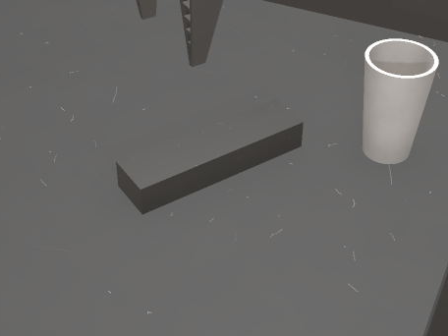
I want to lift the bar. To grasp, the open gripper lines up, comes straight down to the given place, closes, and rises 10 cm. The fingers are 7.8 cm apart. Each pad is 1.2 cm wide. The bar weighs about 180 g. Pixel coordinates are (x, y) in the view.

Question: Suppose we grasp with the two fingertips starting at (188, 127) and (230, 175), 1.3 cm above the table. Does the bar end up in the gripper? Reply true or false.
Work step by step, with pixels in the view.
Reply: Way in: clear.
The fingers overlap it by 1.5 cm from their tips.
Width at the pads: 4.2 cm
Once gripped, the pads press on it head-on.
Weight: about 180 g
Center of mass: (212, 153), 0.1 cm horizontally from the middle of where it's gripped
The pads can hold that.
Answer: true
